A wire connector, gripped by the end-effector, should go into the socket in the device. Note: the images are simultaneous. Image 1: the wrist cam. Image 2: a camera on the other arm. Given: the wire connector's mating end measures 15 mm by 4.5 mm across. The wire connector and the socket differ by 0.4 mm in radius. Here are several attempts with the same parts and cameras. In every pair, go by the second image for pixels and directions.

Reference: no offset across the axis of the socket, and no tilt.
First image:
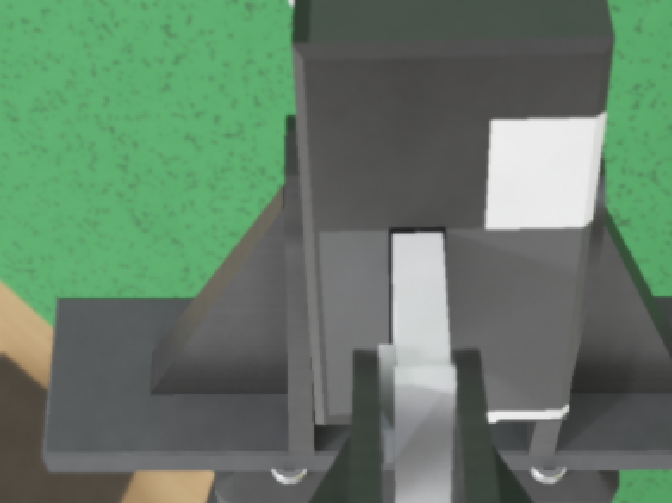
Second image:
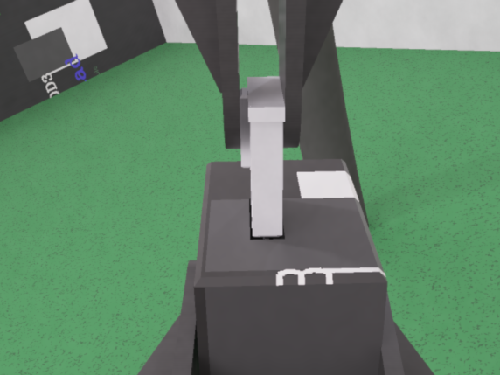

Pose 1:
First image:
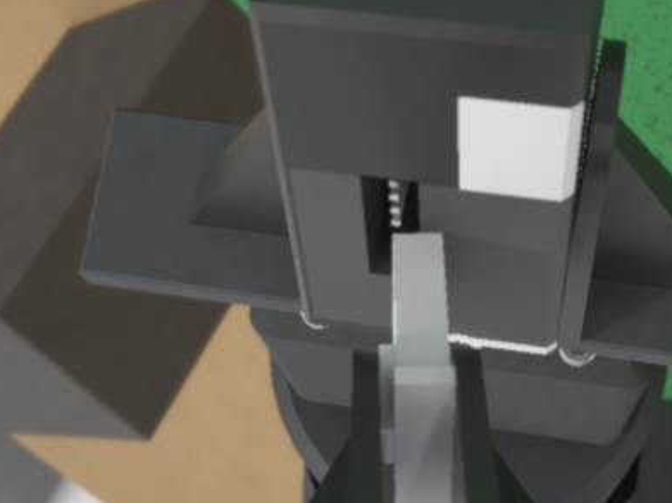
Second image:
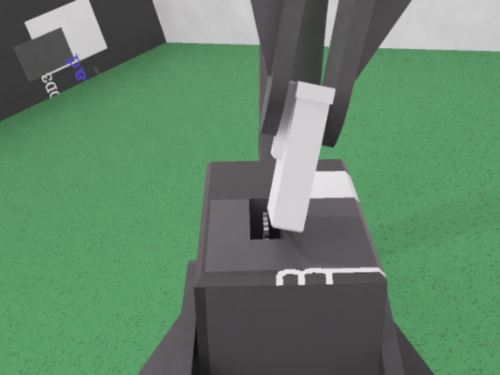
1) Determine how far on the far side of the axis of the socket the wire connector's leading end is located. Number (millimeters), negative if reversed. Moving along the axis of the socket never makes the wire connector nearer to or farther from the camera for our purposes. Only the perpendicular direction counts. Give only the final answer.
-6.2

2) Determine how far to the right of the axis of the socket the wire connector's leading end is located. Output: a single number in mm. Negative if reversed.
2.8

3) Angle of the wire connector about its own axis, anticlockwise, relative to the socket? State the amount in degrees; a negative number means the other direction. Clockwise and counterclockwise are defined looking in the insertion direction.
-1.0
